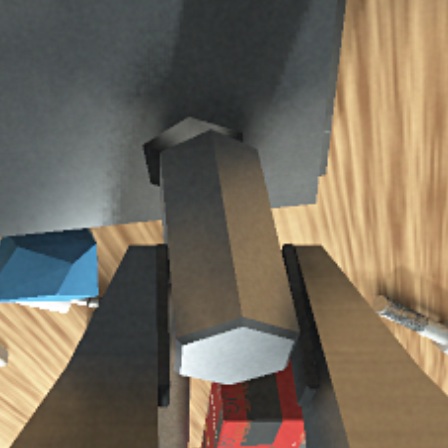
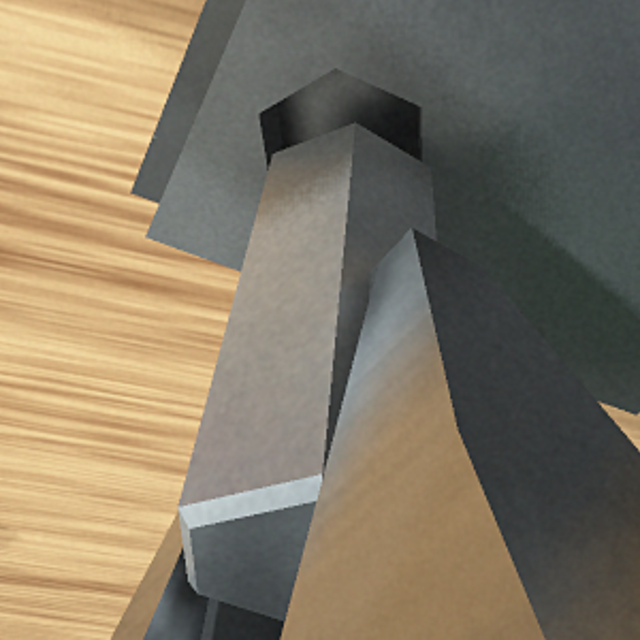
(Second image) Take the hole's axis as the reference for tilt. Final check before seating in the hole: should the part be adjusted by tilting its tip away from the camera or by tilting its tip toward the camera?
It should be adjusted by tilting its tip 2° away from the camera.
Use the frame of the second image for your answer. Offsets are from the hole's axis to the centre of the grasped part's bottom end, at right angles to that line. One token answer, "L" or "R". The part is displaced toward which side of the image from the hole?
R
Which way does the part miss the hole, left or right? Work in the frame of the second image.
right
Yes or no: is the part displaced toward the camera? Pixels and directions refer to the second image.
No
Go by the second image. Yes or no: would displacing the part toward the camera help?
Yes
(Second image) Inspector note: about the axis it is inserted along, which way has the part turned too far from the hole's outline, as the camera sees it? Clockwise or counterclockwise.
clockwise
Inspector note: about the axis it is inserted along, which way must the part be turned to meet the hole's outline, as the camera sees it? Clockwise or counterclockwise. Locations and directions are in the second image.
counterclockwise
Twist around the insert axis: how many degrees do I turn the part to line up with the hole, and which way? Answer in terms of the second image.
8°, counterclockwise
